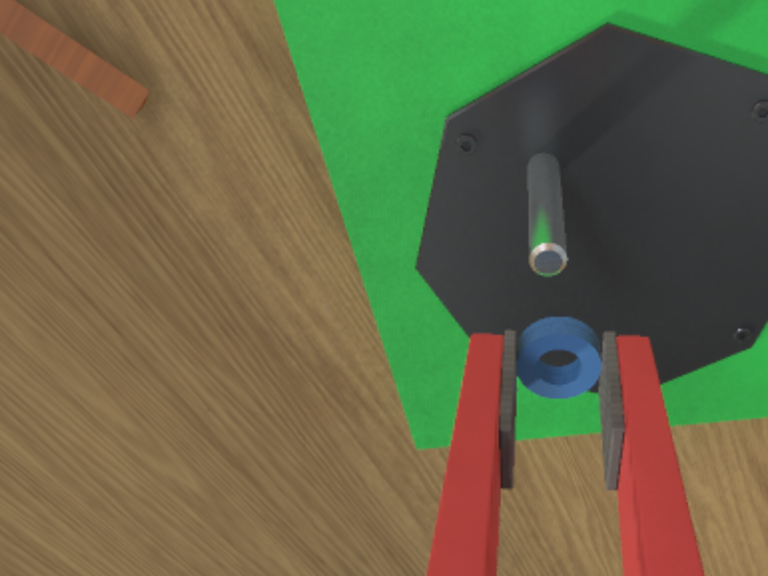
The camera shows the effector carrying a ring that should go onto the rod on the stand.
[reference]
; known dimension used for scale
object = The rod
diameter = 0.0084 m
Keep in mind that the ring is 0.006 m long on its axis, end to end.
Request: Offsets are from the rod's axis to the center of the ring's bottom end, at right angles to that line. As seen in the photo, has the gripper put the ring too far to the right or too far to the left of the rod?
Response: It has put it too far to the right.
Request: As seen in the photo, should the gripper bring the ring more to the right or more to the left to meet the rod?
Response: It should bring it more to the left.
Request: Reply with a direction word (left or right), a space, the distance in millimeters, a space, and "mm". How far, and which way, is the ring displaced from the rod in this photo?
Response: right 1 mm
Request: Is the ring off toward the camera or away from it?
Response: away
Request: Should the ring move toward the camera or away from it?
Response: toward
